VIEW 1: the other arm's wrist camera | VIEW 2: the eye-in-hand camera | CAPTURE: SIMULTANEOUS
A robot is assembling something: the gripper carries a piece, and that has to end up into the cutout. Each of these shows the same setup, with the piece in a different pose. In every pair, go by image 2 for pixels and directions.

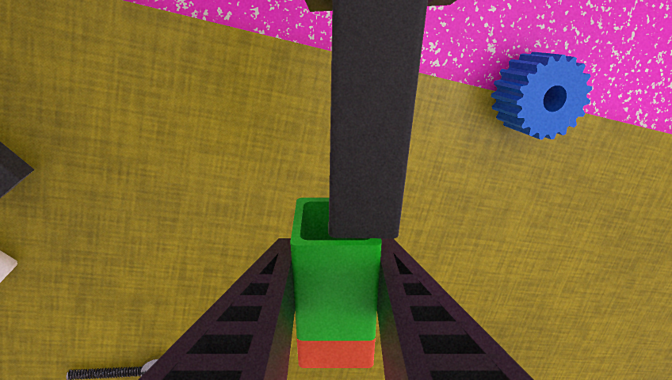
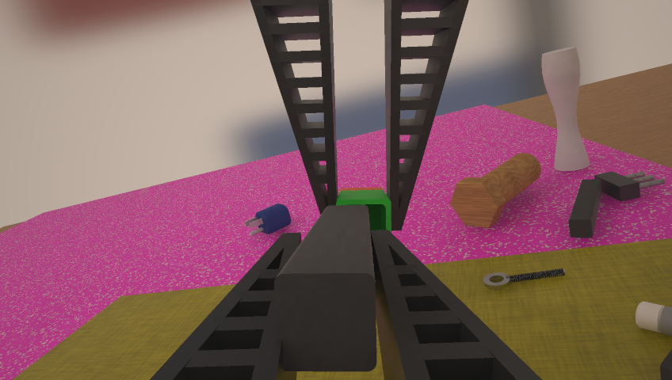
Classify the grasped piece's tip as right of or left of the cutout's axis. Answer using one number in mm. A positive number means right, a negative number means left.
-6

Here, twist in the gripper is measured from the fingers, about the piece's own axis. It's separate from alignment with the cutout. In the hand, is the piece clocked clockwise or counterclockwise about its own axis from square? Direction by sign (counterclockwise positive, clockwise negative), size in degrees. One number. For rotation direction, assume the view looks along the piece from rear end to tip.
0

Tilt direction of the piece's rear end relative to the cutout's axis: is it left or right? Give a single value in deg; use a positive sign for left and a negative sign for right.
1

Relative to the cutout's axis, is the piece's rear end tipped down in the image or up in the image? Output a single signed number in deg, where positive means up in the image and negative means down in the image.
2

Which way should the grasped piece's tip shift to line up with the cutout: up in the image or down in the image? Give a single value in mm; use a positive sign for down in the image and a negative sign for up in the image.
0

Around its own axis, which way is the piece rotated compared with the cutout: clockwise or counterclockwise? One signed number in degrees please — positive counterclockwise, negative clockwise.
0

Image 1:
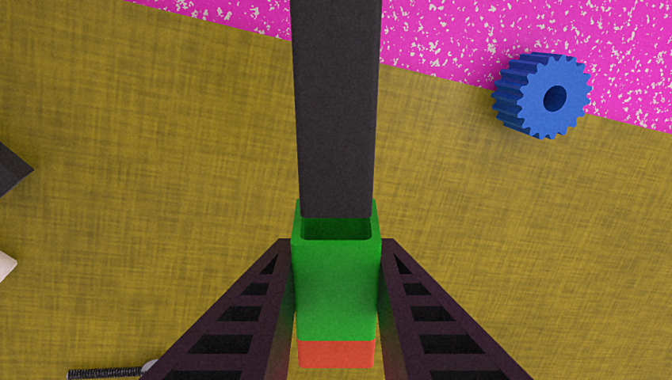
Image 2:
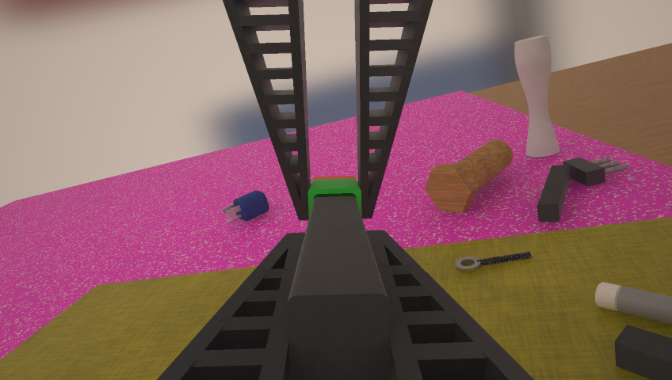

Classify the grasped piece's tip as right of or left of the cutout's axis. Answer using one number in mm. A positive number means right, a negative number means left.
0

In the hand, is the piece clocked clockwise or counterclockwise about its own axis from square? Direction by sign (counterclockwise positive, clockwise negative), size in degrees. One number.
0

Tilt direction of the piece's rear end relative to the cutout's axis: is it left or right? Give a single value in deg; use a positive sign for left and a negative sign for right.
0

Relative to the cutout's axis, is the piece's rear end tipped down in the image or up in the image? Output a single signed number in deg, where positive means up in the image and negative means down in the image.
0

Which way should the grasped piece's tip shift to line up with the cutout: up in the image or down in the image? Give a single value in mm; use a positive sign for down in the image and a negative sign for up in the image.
0

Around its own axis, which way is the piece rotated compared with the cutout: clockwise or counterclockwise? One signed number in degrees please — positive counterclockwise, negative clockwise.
0
